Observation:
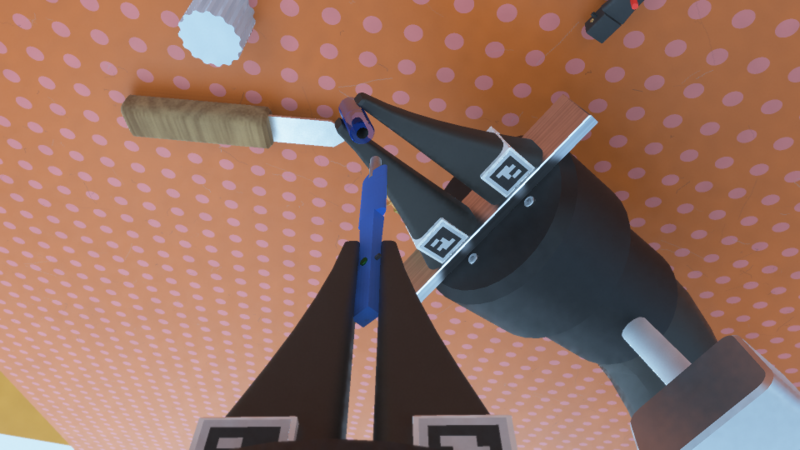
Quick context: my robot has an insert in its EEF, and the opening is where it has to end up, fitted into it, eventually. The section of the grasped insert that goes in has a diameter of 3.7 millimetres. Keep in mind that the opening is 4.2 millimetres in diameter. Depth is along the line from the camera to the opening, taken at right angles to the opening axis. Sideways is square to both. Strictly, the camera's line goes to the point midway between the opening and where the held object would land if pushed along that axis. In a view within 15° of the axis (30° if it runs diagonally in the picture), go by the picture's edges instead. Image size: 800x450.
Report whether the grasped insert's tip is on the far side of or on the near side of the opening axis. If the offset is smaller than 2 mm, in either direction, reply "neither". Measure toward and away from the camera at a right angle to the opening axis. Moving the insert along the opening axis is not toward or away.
neither

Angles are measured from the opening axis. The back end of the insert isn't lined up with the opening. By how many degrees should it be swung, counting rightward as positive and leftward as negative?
+14.4°

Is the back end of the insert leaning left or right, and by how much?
Left, 14.4°
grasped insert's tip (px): (375, 160)
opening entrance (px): (362, 133)
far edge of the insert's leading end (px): (378, 165)
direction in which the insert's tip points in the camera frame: [0.00, -0.59, 0.81]
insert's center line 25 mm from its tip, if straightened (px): (395, 200)
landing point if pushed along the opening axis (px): (362, 133)
